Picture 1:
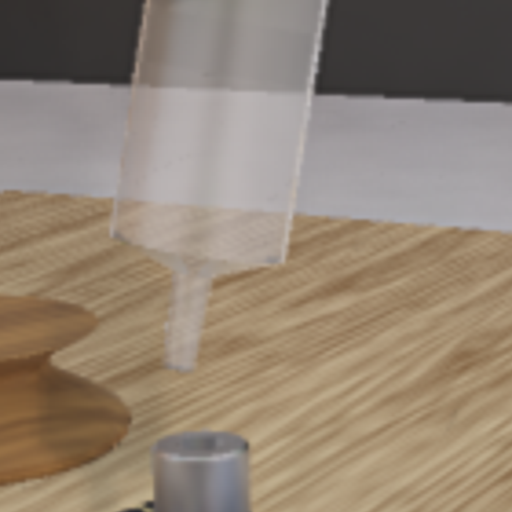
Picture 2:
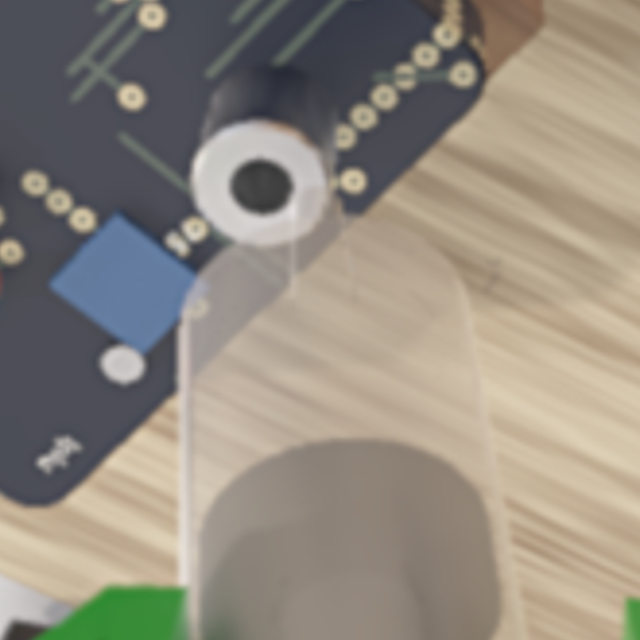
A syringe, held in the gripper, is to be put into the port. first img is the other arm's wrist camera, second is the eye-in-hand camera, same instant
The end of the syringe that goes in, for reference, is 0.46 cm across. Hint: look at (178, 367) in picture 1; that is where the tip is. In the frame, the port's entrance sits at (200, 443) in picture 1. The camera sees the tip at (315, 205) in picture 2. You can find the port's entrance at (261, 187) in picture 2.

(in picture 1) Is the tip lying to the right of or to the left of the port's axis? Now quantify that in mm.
left, 2.3 mm

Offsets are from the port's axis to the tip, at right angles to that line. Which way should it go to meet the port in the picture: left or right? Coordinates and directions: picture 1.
Right

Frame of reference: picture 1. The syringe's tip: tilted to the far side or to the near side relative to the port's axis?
near side

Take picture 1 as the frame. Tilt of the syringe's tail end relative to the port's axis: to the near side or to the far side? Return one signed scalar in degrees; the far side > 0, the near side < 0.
6

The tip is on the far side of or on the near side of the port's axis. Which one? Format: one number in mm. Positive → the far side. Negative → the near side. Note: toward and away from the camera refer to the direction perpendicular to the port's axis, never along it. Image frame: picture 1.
4.9

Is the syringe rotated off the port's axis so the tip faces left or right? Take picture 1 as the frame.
left

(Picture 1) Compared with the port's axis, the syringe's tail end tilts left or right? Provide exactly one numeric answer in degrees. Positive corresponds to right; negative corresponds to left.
11
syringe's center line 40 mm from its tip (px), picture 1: (233, 21)
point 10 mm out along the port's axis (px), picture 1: (198, 357)
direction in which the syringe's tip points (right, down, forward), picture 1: [-0.16, 0.98, 0.07]
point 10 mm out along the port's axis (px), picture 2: (250, 247)
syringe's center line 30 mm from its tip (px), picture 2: (341, 495)
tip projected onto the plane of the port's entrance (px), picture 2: (321, 160)
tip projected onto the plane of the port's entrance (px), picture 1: (180, 432)

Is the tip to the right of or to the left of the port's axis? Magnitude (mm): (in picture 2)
right, 4.4 mm
